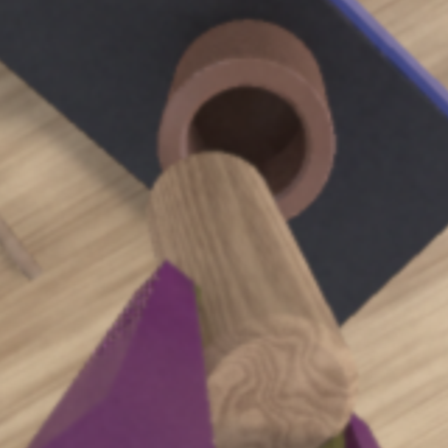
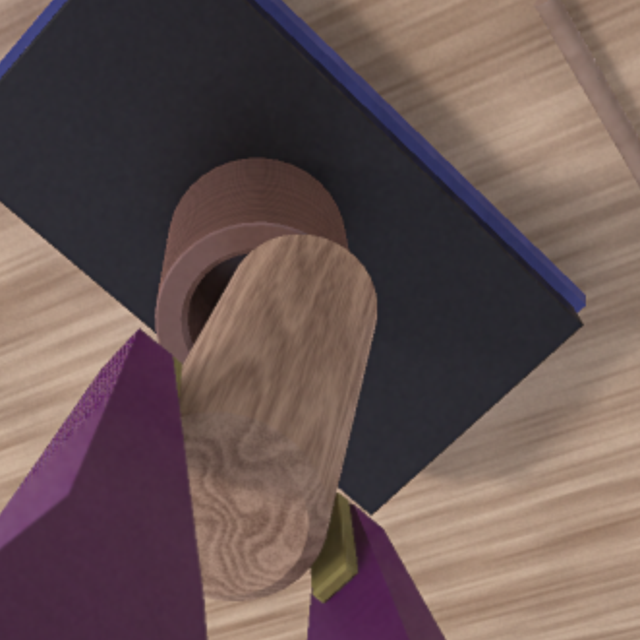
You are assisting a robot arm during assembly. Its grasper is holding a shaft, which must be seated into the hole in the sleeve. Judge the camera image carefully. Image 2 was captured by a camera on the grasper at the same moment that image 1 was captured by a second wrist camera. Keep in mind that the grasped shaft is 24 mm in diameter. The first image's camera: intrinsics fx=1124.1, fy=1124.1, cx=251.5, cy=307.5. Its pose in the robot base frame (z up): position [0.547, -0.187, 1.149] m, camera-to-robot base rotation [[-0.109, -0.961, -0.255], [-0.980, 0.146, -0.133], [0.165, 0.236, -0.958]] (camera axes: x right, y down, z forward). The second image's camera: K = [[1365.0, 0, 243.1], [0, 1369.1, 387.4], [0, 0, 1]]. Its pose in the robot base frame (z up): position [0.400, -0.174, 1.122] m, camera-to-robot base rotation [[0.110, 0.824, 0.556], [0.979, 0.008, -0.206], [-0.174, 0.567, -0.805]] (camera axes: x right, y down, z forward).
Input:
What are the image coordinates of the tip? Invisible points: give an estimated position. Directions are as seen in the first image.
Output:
(208, 208)
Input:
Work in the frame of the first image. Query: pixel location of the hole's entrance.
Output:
(246, 147)
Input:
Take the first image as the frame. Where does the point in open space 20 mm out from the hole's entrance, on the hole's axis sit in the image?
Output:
(245, 178)
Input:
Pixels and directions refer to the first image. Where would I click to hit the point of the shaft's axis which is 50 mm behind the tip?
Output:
(249, 324)
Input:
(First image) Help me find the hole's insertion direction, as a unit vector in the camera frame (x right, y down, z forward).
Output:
[0.00, -0.41, 0.91]
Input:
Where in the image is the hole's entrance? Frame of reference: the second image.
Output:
(258, 322)
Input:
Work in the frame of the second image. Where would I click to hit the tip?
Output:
(303, 303)
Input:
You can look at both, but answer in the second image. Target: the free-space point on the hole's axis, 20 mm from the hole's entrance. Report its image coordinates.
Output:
(258, 369)
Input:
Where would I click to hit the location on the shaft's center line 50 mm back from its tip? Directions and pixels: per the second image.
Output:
(252, 432)
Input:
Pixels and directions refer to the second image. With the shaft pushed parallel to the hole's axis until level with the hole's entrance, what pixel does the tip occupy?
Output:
(300, 275)
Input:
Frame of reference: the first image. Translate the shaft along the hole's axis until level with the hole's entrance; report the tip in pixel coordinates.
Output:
(210, 187)
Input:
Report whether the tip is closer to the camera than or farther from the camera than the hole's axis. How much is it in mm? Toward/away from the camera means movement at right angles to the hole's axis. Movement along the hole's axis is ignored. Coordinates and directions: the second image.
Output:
closer, 8 mm
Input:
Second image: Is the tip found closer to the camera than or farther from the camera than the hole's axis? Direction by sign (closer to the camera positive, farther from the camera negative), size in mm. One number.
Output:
8
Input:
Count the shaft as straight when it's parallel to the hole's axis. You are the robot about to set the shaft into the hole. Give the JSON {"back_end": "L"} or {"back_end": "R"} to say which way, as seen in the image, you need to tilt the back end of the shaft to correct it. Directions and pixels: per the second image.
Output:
{"back_end": "R"}
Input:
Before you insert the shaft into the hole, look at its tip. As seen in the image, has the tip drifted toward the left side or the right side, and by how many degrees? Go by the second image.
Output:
The right side, 9.3 degrees
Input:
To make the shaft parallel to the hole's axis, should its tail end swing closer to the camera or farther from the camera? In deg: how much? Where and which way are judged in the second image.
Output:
farther, 2.1°
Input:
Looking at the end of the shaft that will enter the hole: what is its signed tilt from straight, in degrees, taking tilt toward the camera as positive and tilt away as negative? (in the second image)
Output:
-2.1°
